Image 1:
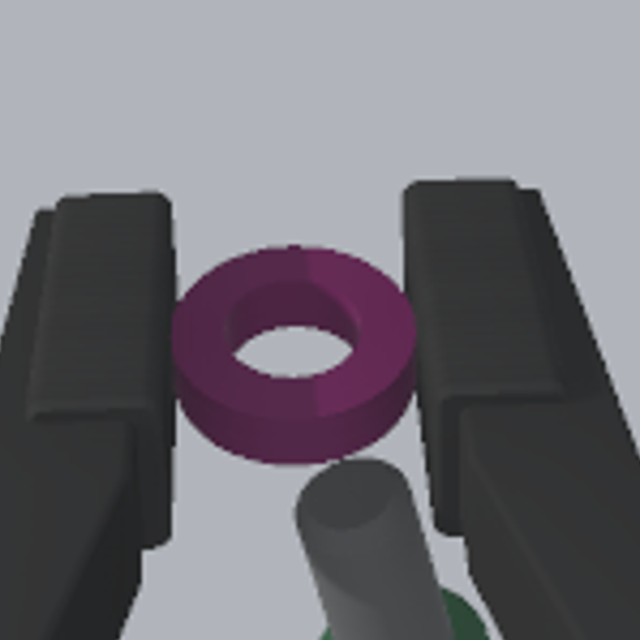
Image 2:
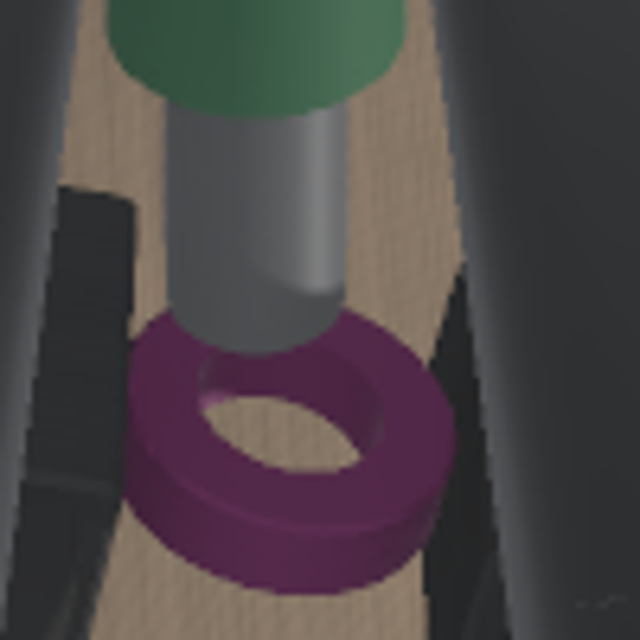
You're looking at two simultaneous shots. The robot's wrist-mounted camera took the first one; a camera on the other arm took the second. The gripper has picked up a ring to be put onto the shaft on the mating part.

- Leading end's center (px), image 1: (294, 374)
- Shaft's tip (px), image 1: (349, 493)
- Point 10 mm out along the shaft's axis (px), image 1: (317, 391)
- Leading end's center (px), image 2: (291, 401)
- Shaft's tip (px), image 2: (256, 309)
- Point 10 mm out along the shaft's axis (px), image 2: (256, 458)
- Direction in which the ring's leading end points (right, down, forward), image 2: [0.21, -0.88, -0.43]
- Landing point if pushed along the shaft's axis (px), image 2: (292, 267)
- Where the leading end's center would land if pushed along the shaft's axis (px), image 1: (323, 464)
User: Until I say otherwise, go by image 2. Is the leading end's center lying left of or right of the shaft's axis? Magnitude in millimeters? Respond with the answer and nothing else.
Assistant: Right, 1.8 mm
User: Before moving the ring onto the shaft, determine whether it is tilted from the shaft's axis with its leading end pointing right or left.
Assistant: Right
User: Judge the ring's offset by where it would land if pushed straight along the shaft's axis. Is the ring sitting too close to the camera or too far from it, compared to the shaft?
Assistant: Too far
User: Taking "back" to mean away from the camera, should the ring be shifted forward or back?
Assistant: forward
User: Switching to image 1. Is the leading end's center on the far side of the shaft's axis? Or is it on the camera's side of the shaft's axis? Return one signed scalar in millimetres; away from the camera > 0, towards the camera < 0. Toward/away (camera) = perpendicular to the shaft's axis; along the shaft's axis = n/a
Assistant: 3.5
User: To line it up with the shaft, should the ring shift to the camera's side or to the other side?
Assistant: the camera's side
